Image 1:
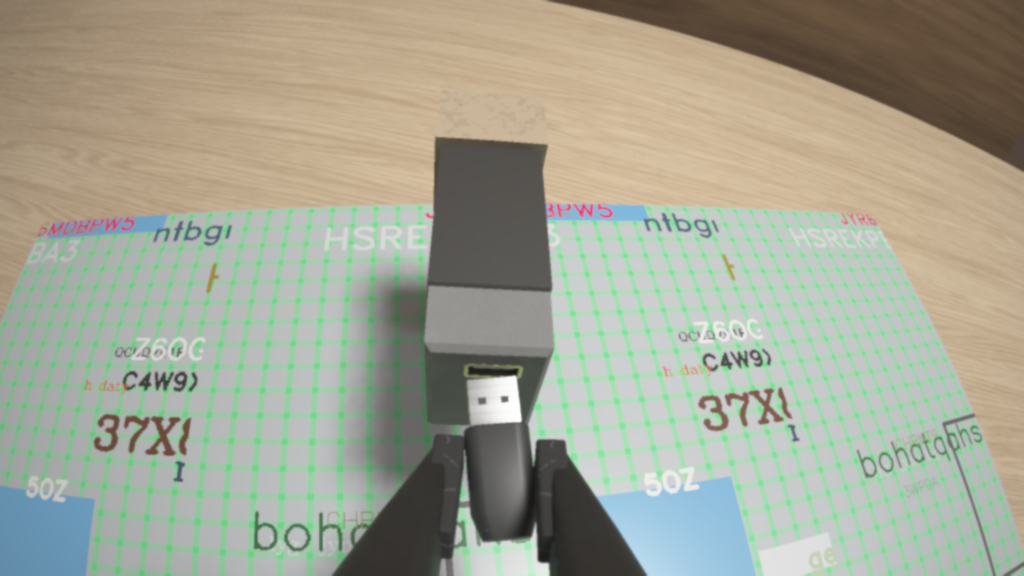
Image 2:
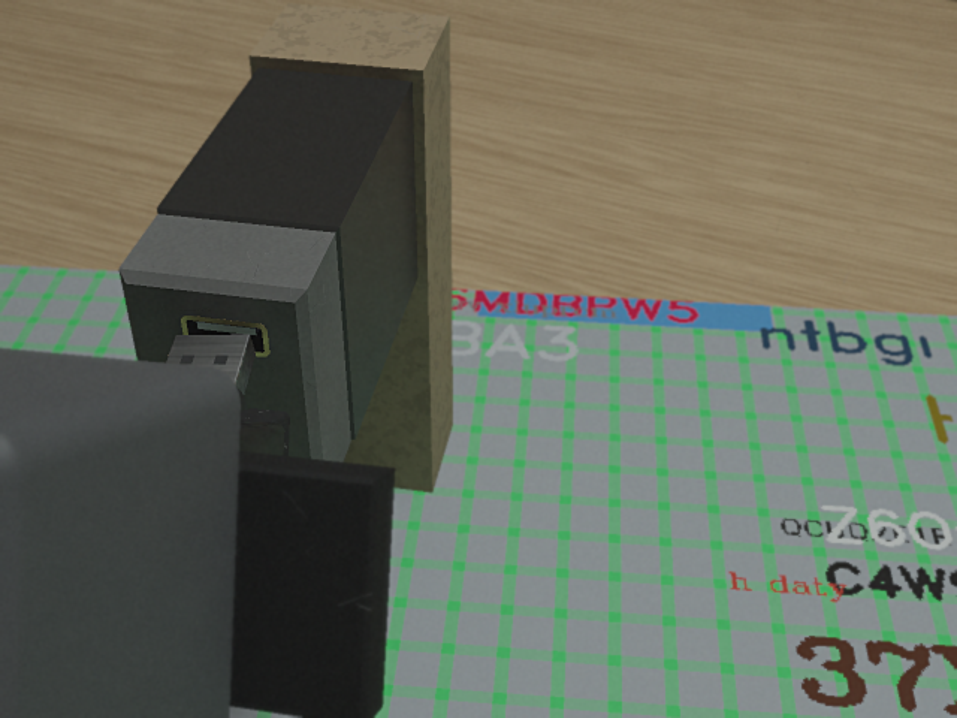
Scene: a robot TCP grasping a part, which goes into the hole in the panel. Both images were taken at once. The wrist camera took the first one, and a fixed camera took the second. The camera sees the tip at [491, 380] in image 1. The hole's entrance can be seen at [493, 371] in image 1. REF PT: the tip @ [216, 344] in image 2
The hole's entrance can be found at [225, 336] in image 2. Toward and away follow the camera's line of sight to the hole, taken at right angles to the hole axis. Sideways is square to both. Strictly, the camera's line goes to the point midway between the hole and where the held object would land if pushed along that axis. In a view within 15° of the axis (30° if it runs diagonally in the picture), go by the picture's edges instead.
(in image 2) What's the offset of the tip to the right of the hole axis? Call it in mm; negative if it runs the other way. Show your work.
Tip at [216, 344], hole at [225, 336]
Gap along the axis ≈ 2.8 mm
Pushed straight in, it lands at [222, 333]
Its miss has a component of 4.4 px to the left
Scale that way ≈ 6.48 px/mm
Offset = 4.4 / 6.48 = 0.7 mm
Answer: -0.7

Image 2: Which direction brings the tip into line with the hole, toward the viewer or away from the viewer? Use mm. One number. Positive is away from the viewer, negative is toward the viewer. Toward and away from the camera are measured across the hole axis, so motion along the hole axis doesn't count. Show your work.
Image 2: tip at [216, 344], hole at [225, 336]
Image 1: tip at [491, 380], hole at [493, 371]
Let g be the gap along the axis, d the offset away from image 2's camera, and s the offset to the right in image 2
s ≈ -0.7 mm
In image 2 it looks 1.8 mm out along the axis: 0.68 g + 0.73 d = 1.8
In image 1 it looks -0.5 mm across the axis (right is positive): -0.56 d + 0.83 s = -0.5
Solving: g = 2.8 mm, d = -0.1 mm
Answer: 0.1

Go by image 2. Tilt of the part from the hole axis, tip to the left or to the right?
left
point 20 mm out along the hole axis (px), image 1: [493, 448]
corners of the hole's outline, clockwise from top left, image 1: [468, 365], [519, 367], [517, 377], [467, 375]
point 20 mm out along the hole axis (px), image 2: [179, 418]
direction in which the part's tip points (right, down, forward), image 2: [0.08, -0.70, 0.71]
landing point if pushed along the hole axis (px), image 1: [491, 370]
